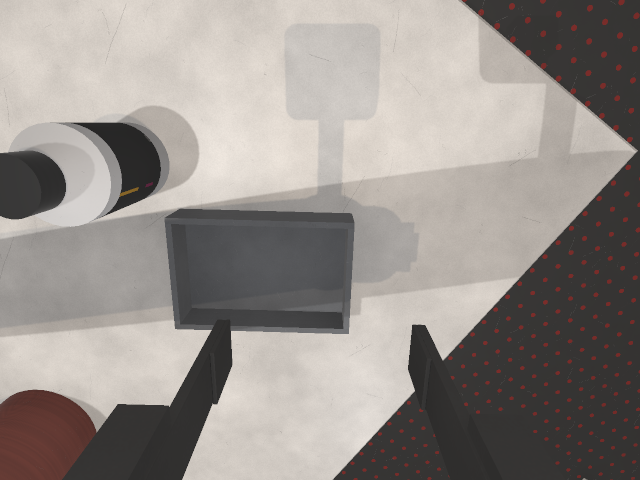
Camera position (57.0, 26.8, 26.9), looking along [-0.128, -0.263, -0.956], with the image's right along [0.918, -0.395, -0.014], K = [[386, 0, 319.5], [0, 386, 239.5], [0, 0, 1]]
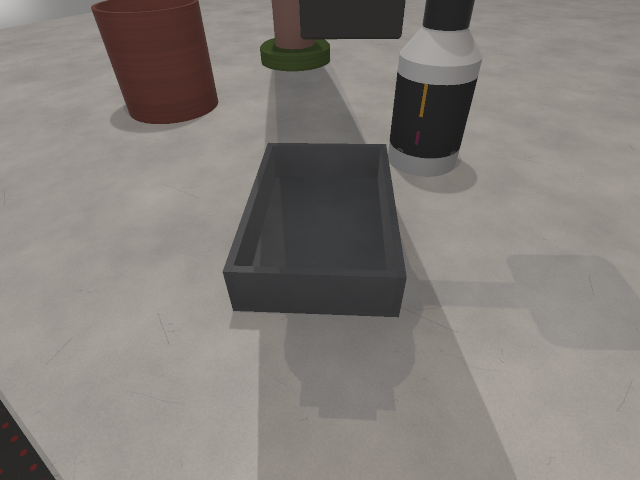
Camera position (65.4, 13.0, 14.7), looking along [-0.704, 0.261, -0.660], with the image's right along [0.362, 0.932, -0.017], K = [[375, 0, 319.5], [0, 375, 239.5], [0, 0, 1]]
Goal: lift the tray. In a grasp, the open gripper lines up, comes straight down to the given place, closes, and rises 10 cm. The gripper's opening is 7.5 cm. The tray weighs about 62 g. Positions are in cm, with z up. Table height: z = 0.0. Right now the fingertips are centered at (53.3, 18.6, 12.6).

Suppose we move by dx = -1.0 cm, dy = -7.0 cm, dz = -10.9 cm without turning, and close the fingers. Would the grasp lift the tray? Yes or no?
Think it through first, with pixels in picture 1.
Open fingertips: (296, 344) and (397, 346)
Their height above the table: 1.8 cm
Way in: clear.
Between the pads: nothing. They close 0.4 cm to the side of it.
Answer: No
